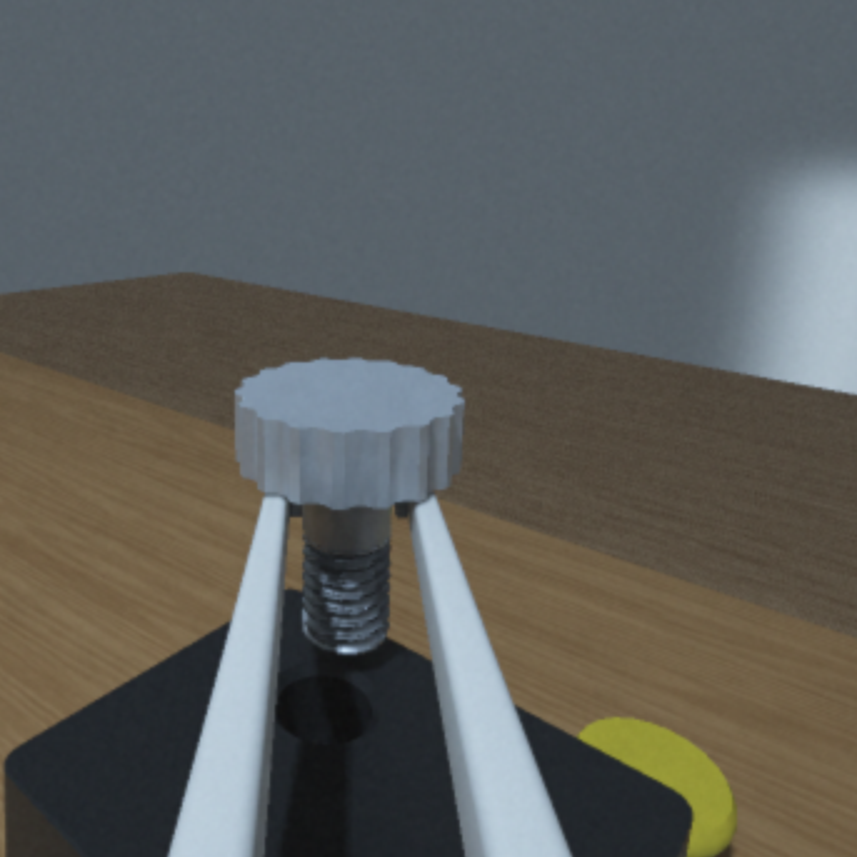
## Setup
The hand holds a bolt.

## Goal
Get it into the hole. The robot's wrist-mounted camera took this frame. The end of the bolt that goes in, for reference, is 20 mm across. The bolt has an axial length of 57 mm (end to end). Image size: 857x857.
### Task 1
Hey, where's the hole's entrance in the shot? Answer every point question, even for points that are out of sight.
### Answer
[324, 699]
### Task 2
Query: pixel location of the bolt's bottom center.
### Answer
[345, 628]
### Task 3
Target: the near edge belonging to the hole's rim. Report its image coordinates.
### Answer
[321, 736]
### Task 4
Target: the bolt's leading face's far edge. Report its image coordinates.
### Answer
[346, 604]
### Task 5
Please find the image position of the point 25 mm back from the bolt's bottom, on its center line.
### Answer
[346, 527]
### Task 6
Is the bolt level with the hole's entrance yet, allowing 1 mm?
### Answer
no
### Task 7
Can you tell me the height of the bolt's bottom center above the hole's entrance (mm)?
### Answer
6.2 mm
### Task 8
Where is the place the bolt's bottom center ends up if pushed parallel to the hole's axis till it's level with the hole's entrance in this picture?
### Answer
[343, 653]
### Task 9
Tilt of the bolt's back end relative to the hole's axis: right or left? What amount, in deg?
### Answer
left, 3°
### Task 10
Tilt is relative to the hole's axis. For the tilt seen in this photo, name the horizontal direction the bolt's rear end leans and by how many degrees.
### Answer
Left, 3°
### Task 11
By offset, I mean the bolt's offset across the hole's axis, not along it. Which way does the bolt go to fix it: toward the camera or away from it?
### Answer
Toward the camera, 15.7 mm.
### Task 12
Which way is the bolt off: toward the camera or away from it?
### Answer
Away from the camera, 15.7 mm.
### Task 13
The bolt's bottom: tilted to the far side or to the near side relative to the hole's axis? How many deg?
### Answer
far side, 1°
